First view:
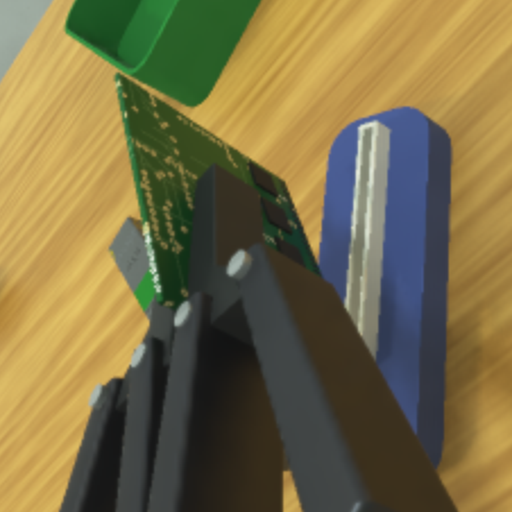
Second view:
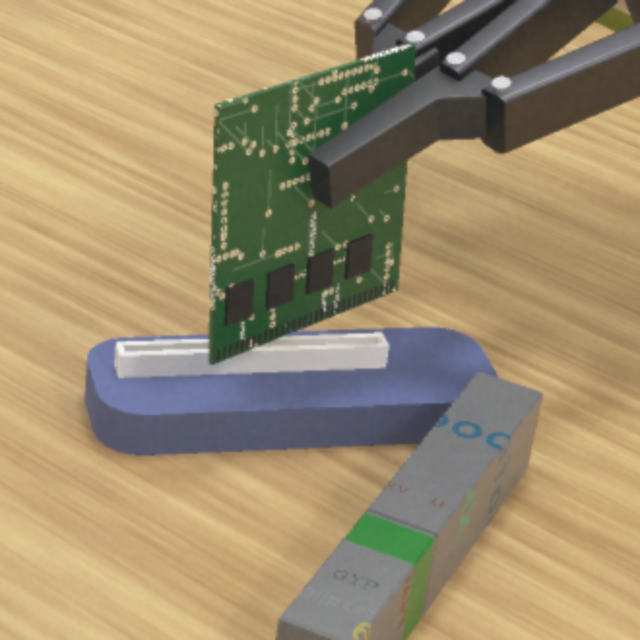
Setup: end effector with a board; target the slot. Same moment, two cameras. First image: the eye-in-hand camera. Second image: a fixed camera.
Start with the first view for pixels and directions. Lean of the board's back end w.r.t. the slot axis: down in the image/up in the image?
Up

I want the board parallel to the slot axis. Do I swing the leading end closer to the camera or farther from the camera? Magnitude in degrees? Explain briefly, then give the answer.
Leading end at [316, 268]
50 mm back along its center line: [191, 201]
If it were straight, that would be at [177, 213]
The difference has a component of 7.8 px closer to the camera
At about 2.45 px/mm, that's 7.8 / 2.45 = 3.2 mm
Its back end leans asin(3.2 / 50) = 4° that way, so its leading end points farther from the camera
Answer: 4 degrees closer

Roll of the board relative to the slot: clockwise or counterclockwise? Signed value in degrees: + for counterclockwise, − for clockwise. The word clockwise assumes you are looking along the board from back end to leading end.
31

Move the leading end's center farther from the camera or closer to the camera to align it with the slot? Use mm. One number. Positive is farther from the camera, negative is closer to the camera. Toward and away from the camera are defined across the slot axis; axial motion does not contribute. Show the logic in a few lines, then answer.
The first view: leading end at [316, 268], slot at [359, 235]
The second view: leading end at [306, 326], slot at [253, 343]
Let g be the gap along the axis, d the offset away from the first view's camera, and s the offset downward in the first view
s ≈ 13.1 mm
In the first view it looks 6.6 mm out along the axis: 0.66 g + 0.75 d - 0.04 s = 6.6
In the second view it looks 5.8 mm out along the axis: 0.86 g - 0.51 d - 0.07 s = 5.8
Solving: g = 8.8 mm, d = 1.7 mm
Answer: -1.7

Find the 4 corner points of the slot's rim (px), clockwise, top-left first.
[362, 128], [372, 126], [355, 357], [345, 357]

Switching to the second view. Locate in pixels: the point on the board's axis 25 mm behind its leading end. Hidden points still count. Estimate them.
[310, 236]

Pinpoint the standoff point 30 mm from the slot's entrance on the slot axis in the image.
[265, 241]

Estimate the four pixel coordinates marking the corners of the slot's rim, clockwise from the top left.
[123, 344], [378, 335], [382, 342], [125, 351]

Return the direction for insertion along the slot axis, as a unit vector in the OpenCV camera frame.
[-0.06, 0.82, 0.57]

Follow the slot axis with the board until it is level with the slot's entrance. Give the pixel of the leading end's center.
[302, 355]

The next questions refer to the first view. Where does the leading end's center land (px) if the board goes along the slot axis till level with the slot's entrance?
[336, 276]
